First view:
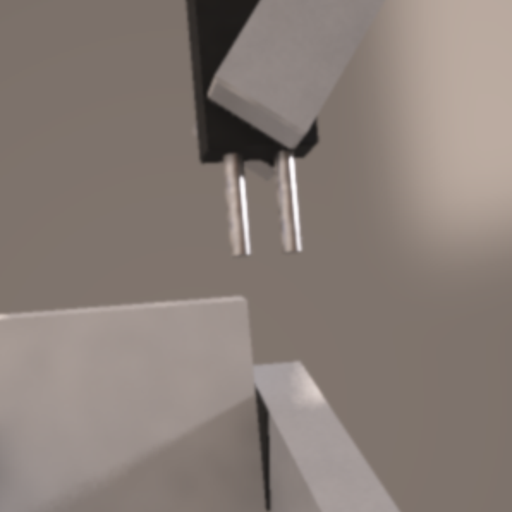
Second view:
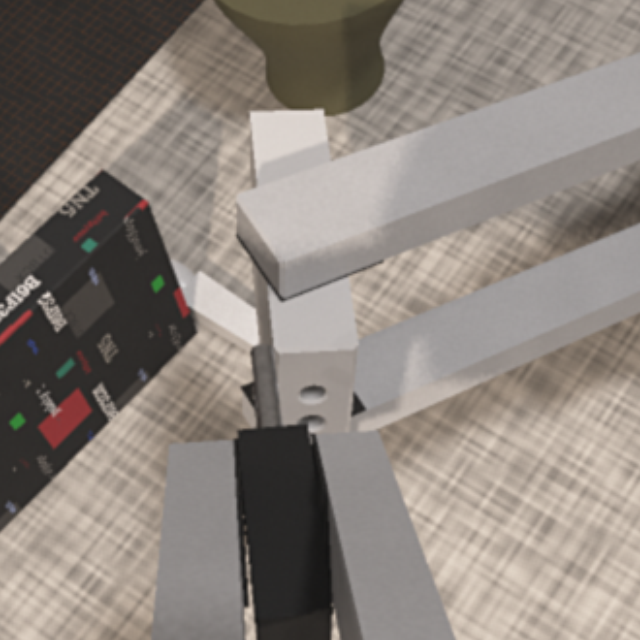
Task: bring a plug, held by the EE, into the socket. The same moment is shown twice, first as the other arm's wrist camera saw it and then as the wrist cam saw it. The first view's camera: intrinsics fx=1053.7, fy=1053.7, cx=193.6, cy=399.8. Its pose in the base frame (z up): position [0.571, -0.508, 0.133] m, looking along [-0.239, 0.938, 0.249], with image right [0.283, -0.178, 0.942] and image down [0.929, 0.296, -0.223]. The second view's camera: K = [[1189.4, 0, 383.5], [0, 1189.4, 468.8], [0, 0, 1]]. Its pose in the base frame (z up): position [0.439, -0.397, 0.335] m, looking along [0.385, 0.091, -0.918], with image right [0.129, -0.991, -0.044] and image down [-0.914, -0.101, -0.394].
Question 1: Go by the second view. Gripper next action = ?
Move the plug 6.7 mm right and 22.5 mm to the far side. Then push it straight in.
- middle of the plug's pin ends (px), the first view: [266, 254]
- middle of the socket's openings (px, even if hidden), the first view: [132, 309]
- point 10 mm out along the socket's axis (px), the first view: [126, 240]
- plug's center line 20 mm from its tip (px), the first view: [255, 125]
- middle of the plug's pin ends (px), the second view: [262, 368]
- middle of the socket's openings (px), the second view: [312, 409]
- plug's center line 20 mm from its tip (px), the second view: [276, 490]
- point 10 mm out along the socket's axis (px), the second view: [318, 462]
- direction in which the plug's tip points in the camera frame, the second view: [-0.15, -0.84, 0.52]
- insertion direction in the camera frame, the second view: [-0.13, -0.84, 0.52]
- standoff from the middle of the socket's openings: 7.8 mm
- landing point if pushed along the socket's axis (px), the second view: [258, 325]
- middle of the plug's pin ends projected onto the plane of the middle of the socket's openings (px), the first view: [271, 304]

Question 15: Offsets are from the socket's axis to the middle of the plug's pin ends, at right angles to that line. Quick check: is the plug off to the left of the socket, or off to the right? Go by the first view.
It's off to the right.

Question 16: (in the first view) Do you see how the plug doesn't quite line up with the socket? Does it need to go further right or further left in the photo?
It needs to go further left.
